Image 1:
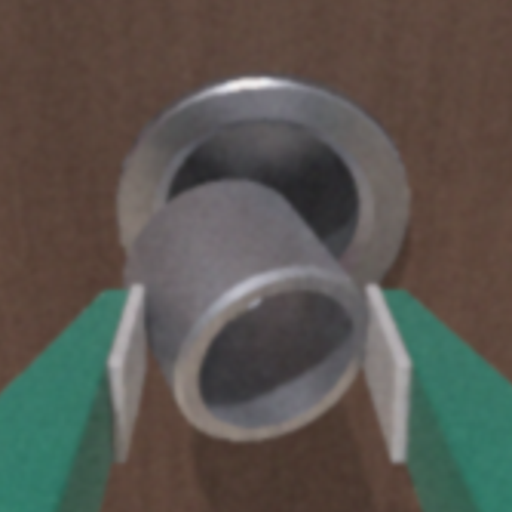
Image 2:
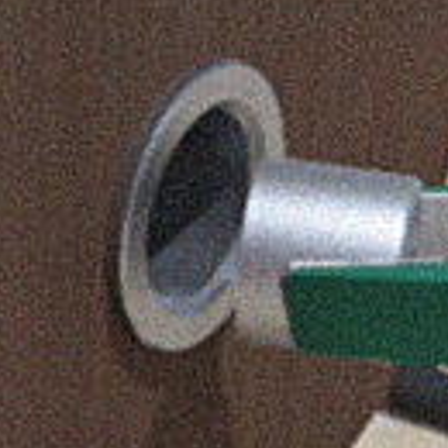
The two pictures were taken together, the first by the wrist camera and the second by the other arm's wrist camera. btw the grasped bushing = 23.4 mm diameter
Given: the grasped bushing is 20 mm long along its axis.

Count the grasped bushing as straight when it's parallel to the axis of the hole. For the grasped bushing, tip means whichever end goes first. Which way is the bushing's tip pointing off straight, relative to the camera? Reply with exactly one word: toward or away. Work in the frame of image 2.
toward
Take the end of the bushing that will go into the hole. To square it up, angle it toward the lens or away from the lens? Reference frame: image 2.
Away from the lens
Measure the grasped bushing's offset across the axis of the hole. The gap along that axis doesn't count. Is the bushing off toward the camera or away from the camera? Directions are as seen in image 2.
toward the camera
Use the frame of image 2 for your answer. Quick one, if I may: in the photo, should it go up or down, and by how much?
Up, 2.9 mm
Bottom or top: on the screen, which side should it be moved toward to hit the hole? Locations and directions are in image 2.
top
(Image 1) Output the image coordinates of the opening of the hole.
(263, 218)
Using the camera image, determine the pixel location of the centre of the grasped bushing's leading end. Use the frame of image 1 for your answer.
(215, 264)
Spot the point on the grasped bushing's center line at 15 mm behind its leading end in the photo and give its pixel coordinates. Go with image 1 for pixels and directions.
(262, 336)
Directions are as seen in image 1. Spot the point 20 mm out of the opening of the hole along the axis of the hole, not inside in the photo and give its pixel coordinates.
(266, 310)
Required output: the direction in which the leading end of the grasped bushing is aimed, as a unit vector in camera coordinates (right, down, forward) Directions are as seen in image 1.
[-0.36, -0.53, 0.76]
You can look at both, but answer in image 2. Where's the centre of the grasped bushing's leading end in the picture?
(253, 248)
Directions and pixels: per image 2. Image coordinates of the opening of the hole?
(208, 209)
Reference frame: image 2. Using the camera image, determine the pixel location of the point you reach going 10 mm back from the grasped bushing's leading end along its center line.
(332, 260)
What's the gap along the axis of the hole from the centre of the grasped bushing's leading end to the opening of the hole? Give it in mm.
10.6 mm
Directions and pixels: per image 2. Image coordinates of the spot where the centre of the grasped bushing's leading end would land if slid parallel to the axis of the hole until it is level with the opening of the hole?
(182, 225)
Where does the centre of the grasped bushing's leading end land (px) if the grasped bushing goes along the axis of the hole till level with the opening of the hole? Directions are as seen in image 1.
(216, 219)
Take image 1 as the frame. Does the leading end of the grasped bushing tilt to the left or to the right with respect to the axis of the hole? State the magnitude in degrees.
Left, 21°
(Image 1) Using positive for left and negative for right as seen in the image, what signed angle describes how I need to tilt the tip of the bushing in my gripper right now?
-21°
